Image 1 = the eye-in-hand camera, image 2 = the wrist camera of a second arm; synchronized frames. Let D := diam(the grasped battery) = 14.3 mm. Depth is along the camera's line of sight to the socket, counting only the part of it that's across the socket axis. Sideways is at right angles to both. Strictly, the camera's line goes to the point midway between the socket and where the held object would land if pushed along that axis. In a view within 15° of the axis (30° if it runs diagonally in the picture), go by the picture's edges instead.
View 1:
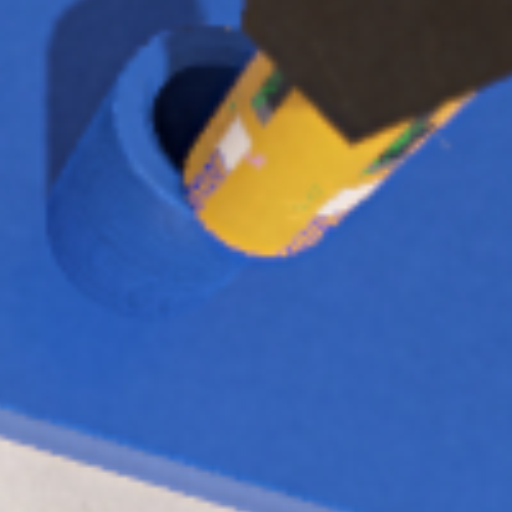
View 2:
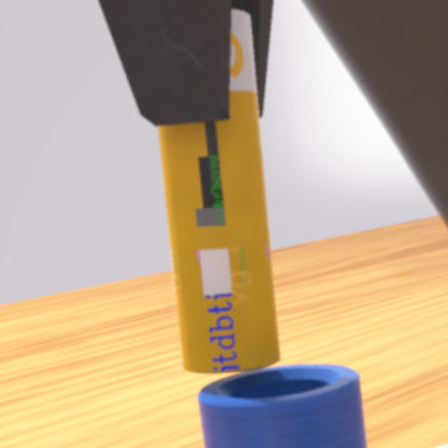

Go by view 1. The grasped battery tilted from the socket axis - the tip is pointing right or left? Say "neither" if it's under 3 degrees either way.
neither
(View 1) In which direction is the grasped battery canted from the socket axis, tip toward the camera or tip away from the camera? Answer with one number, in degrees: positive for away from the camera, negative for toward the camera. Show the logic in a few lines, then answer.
If it were straight, the grasped battery would be seen about 32° from end-on
It's seen about 29° from end-on
Its tail end leans 32 - 29 = 3° toward the camera, so its tip points away from the camera
Answer: +3
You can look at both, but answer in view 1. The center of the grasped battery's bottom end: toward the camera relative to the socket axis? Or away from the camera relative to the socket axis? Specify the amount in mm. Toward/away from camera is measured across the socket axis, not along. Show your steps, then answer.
View 1: tip at (257, 188), socket at (227, 119)
View 2: tip at (232, 365), socket at (278, 382)
Let g be the gap along the axis, d the offset away from view 1's camera, and s the offset to the right in view 1
s ≈ 6.5 mm
In view 1 it looks -3.7 mm out along the axis: 0.55 g + 0.84 d - 0.04 s = -3.7
In view 2 it looks 3.2 mm out along the axis: 0.98 g - 0.22 d = 3.2
Solving: g = 2.0 mm, d = -5.4 mm
Answer: toward, 5.4 mm
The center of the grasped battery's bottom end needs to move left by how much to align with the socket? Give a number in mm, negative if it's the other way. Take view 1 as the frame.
+6.5
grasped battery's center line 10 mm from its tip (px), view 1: (292, 148)
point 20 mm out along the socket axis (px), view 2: (261, 244)
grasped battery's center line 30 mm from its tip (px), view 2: (212, 160)
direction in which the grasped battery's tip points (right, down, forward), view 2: [0.07, 0.98, 0.16]
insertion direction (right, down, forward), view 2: [0.09, 0.97, 0.21]
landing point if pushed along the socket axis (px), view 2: (234, 379)
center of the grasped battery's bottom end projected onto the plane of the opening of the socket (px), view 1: (250, 196)
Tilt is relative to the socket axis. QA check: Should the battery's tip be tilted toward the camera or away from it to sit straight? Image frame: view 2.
The tip should be tilted 3° away from the camera.
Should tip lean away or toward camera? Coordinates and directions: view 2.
away
